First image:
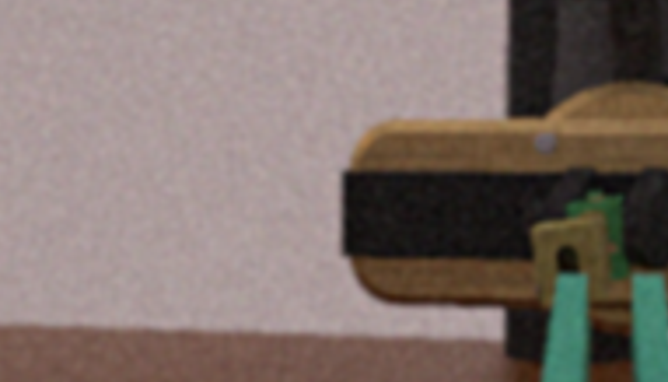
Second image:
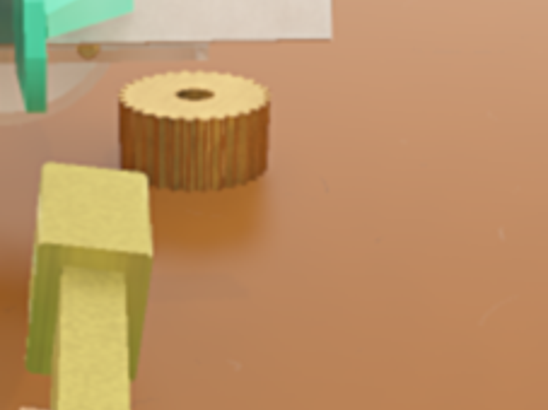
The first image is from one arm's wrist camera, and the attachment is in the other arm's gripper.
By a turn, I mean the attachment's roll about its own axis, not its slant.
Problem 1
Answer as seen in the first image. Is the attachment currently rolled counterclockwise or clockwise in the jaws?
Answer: Counterclockwise

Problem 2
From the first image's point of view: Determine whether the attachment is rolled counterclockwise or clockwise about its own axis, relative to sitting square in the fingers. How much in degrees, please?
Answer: 8° counterclockwise

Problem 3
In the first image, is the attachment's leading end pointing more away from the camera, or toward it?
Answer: Toward
